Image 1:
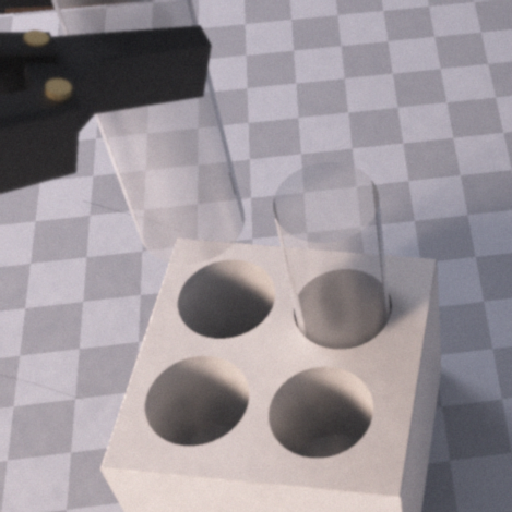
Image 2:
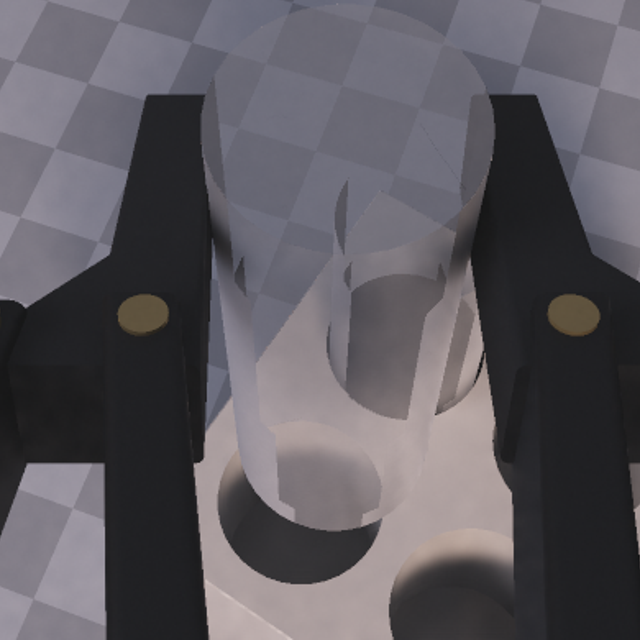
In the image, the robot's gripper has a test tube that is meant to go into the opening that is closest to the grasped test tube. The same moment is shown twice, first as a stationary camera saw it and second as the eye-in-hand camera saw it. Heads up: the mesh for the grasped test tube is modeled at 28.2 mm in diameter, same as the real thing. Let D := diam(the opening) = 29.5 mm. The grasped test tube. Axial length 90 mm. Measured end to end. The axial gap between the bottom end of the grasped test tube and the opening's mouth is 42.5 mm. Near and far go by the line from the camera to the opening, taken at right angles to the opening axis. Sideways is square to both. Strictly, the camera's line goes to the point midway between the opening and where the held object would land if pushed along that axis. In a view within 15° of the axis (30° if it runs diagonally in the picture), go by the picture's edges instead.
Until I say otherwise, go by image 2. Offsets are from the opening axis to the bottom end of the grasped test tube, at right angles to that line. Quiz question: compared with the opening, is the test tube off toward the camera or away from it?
Toward it
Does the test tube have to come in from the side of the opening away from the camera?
No
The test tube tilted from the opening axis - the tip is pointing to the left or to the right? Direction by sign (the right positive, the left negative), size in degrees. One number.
0
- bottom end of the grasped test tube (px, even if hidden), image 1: (192, 225)
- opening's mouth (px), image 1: (226, 298)
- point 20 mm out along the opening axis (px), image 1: (214, 258)
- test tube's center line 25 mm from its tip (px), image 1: (173, 162)
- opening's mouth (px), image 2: (300, 500)
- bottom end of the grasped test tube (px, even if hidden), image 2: (332, 439)
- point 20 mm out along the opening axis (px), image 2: (300, 463)
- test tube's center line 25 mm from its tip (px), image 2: (335, 377)
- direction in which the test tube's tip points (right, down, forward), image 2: [0.02, 0.50, 0.86]
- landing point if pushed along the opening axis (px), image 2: (328, 521)
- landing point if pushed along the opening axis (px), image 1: (220, 314)
